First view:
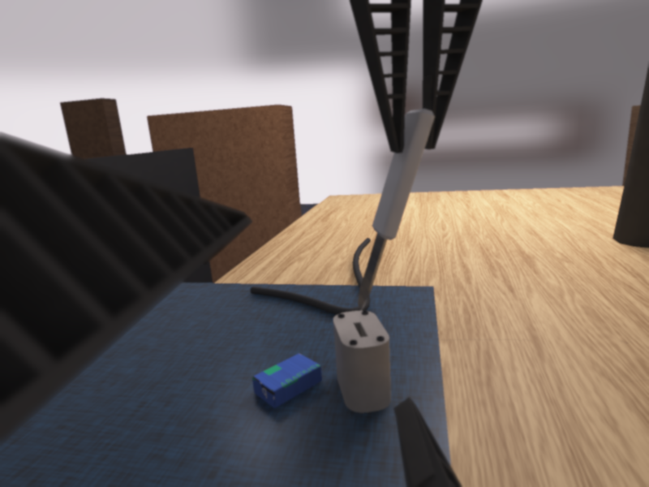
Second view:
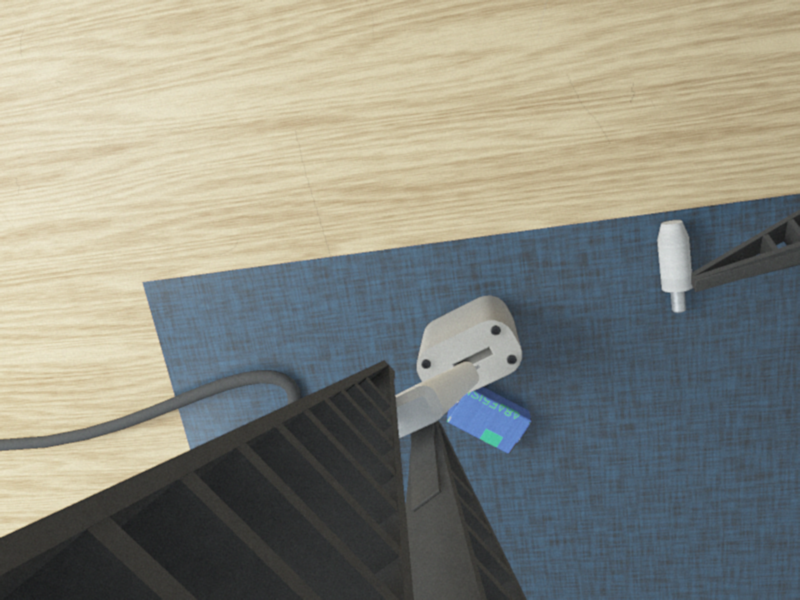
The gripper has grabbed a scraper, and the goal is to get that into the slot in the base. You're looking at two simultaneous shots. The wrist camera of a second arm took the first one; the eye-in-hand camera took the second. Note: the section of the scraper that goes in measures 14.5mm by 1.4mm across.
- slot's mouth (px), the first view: (360, 329)
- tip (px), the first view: (359, 307)
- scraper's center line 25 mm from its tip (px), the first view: (373, 265)
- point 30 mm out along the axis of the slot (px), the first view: (357, 277)
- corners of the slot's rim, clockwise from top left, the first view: (353, 323), (359, 322), (367, 336), (360, 337)
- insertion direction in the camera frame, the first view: [0.07, 0.96, 0.26]
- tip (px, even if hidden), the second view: (465, 371)
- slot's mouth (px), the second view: (473, 359)
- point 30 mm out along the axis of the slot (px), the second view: (474, 390)
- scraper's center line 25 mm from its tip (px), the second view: (454, 378)
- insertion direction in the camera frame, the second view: [0.12, -0.28, 0.95]
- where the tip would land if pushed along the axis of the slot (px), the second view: (465, 360)
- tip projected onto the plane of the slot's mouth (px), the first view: (360, 326)

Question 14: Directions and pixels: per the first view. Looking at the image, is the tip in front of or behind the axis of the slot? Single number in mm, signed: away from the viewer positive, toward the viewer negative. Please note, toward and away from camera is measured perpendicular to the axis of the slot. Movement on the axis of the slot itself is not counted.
+3.2

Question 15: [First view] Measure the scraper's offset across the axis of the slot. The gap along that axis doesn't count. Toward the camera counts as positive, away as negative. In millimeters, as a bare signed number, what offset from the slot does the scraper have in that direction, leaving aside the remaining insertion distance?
-3.2

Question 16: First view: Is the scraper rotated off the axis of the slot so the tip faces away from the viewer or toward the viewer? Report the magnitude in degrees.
toward, 4 deg

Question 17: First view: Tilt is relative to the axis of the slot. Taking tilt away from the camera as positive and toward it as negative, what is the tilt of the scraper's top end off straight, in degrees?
+4°

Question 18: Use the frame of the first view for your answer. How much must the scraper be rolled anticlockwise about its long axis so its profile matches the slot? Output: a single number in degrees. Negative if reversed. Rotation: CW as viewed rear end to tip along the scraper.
0

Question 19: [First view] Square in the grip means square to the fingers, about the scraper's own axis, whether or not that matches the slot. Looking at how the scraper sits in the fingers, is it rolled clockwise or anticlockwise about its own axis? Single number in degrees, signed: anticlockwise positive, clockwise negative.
-11

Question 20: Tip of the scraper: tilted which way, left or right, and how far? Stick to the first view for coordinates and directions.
19° to the left

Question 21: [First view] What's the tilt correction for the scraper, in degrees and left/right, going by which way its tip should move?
19° right

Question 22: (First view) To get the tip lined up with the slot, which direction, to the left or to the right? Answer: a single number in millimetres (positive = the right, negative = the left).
-0.3

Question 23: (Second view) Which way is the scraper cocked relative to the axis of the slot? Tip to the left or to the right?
right

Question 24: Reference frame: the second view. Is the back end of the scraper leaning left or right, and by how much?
Left, 8°
